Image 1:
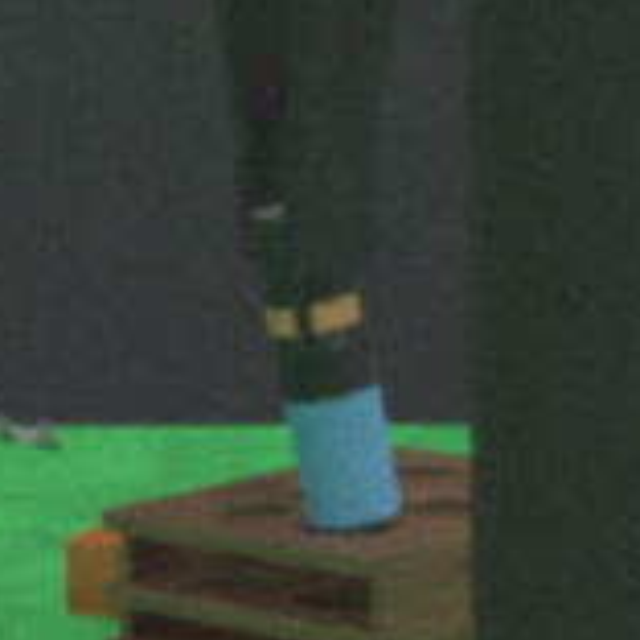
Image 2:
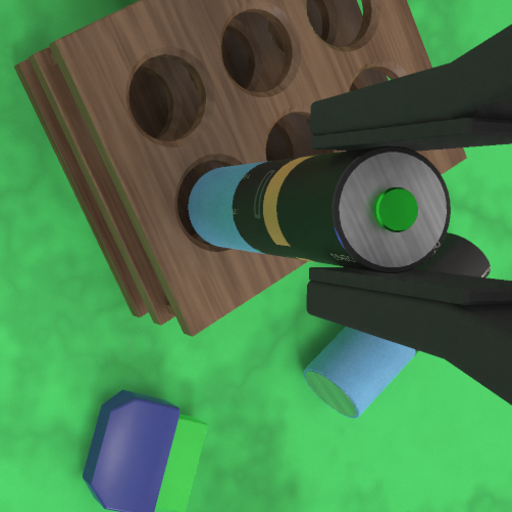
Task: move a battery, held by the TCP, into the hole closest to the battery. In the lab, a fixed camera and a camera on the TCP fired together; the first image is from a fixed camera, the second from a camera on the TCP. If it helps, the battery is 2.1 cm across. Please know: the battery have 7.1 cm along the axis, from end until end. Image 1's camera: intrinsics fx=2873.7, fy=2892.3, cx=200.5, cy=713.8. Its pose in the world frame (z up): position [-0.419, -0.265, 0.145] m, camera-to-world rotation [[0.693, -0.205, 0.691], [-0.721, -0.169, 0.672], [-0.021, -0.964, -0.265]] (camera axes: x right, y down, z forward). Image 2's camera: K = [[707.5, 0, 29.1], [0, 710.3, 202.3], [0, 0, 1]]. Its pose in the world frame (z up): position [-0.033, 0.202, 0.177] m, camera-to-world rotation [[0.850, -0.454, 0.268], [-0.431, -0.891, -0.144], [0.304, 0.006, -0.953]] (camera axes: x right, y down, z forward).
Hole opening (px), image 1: (348, 523)
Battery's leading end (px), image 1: (354, 515)
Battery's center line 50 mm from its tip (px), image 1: (312, 297)
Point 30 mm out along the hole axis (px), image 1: (347, 390)
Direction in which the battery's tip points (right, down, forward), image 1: [0.20, 0.93, 0.31]
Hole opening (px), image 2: (218, 202)
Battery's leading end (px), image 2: (226, 207)
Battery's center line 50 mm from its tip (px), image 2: (328, 208)
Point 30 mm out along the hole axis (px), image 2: (292, 203)
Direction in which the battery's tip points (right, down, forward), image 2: [-0.12, 0.00, 0.99]
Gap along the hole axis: 2.0 mm
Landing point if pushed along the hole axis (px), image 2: (222, 207)
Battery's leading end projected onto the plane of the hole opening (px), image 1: (355, 523)

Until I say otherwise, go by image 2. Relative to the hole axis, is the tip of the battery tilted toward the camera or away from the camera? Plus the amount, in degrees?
Away, 11 deg

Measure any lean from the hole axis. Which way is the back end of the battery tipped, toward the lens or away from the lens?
Toward the lens

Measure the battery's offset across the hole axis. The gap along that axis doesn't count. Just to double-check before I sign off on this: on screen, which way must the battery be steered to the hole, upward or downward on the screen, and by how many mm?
Upward, 1.1 mm

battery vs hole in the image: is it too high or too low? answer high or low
low

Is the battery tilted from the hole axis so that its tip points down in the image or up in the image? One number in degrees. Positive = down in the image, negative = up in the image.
0

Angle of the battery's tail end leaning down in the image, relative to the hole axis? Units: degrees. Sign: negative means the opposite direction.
0

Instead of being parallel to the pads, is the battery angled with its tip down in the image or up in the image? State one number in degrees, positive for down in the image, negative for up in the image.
0

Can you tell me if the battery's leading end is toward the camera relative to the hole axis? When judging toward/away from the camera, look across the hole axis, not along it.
No

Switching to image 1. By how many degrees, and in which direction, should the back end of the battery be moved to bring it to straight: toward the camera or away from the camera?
4°, away from the camera
